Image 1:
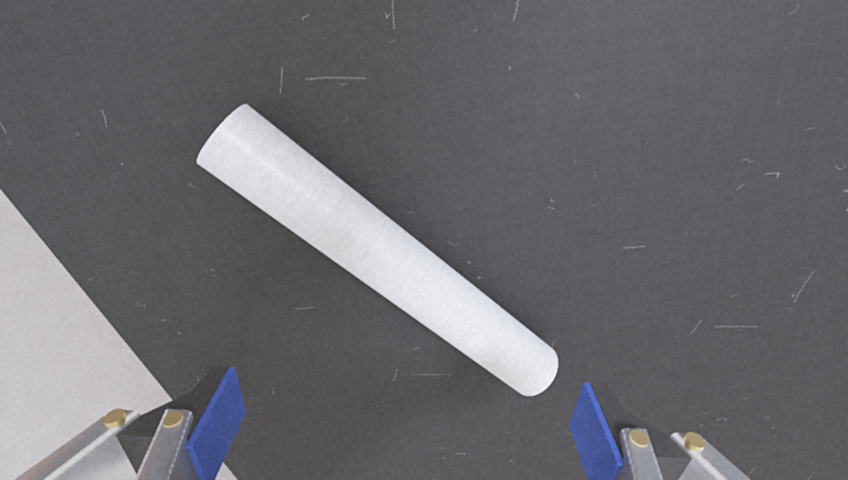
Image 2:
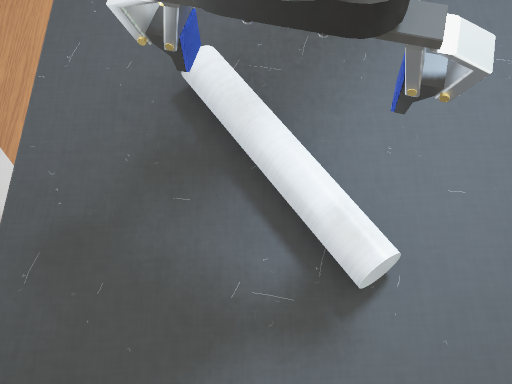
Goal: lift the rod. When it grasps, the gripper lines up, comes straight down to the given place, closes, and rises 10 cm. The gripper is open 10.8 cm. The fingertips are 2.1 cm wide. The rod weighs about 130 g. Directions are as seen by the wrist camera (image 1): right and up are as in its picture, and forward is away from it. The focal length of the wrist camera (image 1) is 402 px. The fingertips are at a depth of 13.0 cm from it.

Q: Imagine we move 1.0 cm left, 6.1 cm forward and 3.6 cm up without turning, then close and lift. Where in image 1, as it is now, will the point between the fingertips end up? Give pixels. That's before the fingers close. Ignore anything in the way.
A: (394, 271)

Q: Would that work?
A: No
